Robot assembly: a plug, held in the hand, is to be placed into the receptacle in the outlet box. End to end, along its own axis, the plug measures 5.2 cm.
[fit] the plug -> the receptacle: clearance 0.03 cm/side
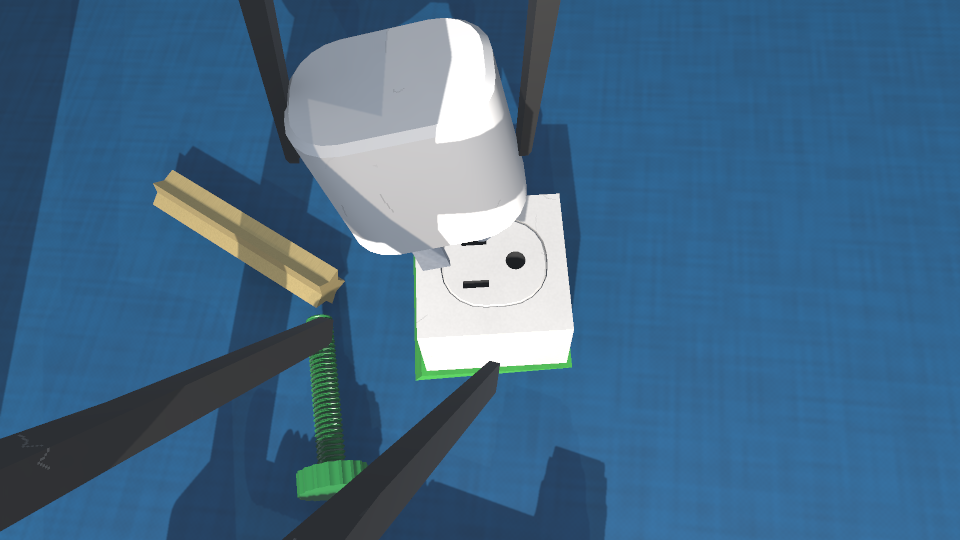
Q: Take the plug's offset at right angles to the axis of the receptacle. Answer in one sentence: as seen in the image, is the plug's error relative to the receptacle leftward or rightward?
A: Its error is leftward.
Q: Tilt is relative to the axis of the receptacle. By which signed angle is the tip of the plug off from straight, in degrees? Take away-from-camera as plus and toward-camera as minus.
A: -4.8°
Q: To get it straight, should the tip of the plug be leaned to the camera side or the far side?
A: Lean it 4.8° to the far side.
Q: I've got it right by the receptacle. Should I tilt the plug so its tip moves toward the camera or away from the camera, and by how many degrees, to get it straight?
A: Tip away from the camera, 4.8°
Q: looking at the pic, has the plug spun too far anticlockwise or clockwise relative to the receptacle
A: anticlockwise
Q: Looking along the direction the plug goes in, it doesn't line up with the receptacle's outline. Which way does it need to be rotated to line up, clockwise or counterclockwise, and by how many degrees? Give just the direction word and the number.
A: clockwise 2.1
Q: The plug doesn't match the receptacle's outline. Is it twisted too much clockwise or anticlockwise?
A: anticlockwise
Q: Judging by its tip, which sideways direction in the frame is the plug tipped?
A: Right
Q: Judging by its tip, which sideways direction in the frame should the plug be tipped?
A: Left
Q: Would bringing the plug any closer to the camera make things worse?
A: Yes
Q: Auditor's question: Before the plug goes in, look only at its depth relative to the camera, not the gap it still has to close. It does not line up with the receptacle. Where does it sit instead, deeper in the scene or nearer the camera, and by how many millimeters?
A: Nearer the camera, 9.6 mm
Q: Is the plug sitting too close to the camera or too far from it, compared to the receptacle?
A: Too close
